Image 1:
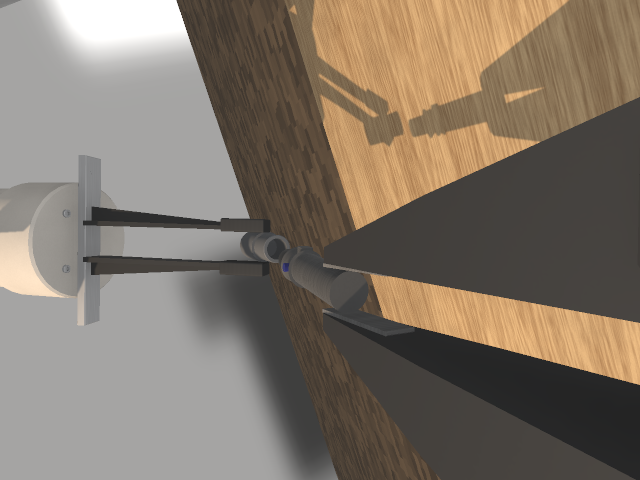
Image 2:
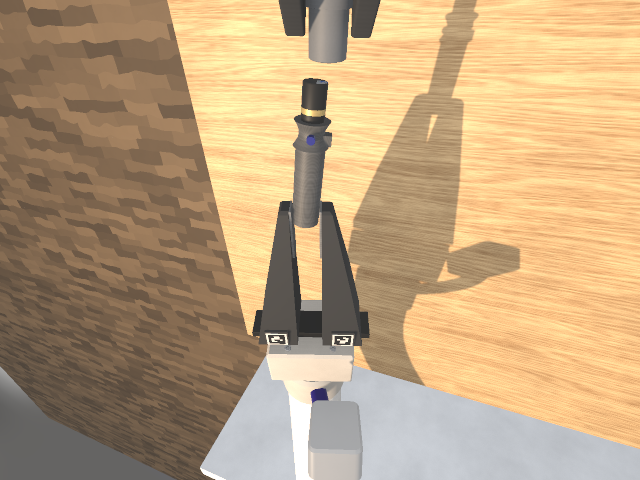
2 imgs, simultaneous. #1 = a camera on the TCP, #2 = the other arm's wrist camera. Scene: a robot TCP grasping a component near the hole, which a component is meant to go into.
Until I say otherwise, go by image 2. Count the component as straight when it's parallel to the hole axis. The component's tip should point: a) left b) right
a
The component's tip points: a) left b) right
b
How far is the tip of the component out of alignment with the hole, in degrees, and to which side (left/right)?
4 degrees, right
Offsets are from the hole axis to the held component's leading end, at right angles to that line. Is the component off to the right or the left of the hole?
It's off to the left.
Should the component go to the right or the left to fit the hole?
It should go to the right.
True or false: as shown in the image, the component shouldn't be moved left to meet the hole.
True
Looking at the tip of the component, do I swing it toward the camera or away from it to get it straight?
Toward
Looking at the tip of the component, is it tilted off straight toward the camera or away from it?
Away
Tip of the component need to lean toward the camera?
Yes
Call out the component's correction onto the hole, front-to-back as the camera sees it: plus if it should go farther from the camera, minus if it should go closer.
-3 mm
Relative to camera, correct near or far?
Near
